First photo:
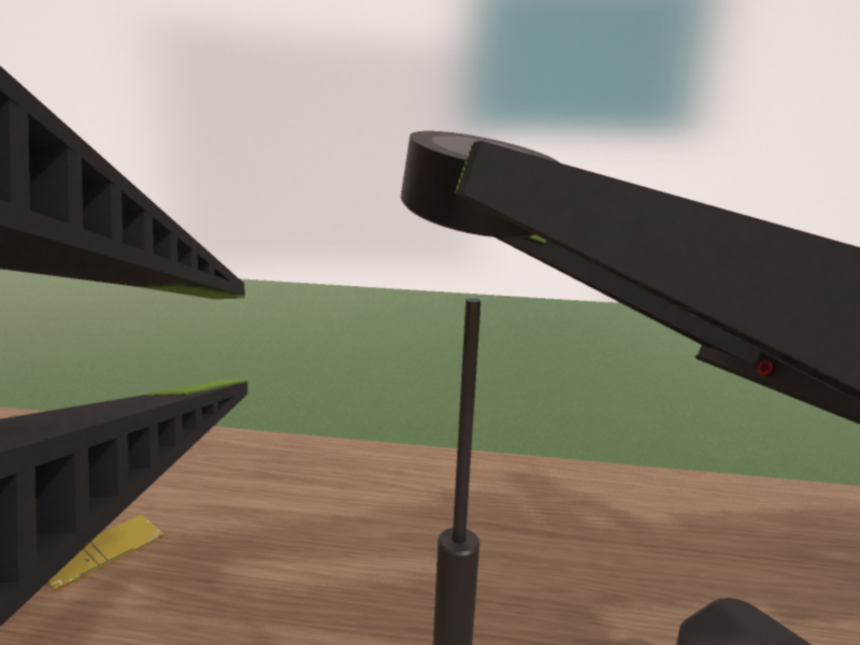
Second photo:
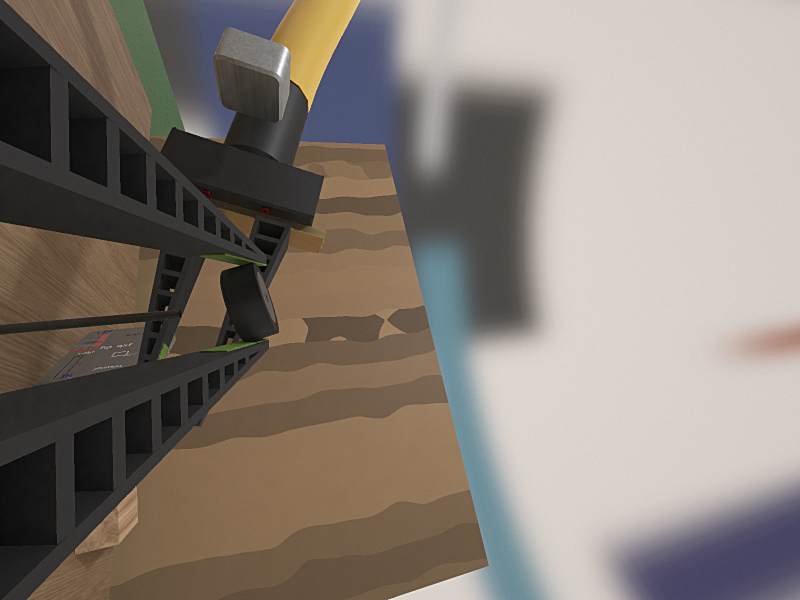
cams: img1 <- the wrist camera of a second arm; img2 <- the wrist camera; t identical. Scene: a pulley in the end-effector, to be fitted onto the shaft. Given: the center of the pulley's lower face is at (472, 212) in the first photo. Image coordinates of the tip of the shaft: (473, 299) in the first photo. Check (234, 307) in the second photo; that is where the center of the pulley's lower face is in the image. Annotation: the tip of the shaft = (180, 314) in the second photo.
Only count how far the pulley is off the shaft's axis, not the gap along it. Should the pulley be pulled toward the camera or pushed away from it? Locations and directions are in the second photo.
pulled
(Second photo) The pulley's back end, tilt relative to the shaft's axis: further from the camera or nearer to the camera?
nearer
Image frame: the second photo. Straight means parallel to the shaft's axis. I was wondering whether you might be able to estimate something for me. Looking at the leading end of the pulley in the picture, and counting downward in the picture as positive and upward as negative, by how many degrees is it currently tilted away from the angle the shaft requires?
+13.1°
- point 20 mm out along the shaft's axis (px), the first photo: (478, 209)
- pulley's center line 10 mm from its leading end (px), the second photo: (259, 299)
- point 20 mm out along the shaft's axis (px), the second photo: (235, 309)
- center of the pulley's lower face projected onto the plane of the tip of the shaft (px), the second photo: (181, 312)
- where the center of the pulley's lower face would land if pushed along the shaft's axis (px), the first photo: (467, 301)
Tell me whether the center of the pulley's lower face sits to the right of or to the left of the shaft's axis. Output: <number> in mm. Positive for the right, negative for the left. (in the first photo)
-1
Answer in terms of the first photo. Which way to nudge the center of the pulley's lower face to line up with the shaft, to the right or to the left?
right
